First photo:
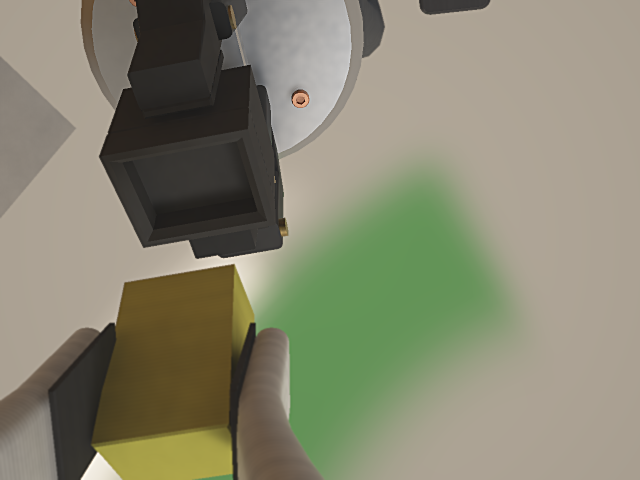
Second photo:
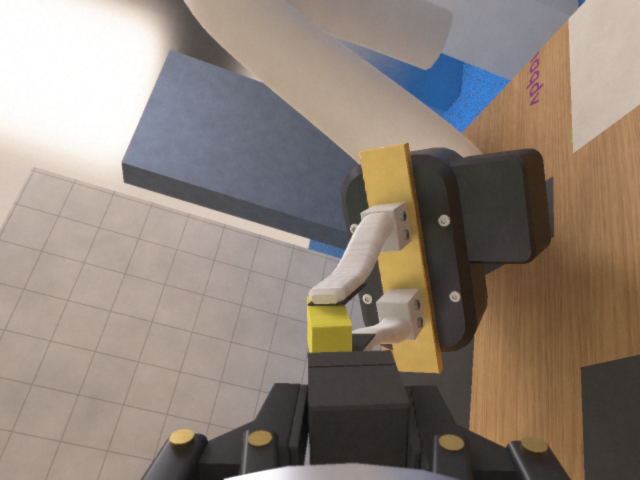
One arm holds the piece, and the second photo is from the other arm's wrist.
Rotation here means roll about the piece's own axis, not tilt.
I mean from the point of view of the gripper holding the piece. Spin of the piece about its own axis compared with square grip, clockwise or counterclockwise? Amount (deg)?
10° counterclockwise
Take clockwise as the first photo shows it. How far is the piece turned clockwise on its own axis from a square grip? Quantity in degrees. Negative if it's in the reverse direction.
-10
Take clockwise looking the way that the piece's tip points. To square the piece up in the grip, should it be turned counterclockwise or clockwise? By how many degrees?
10° clockwise
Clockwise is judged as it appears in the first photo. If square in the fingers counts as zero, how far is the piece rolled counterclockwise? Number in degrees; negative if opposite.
10
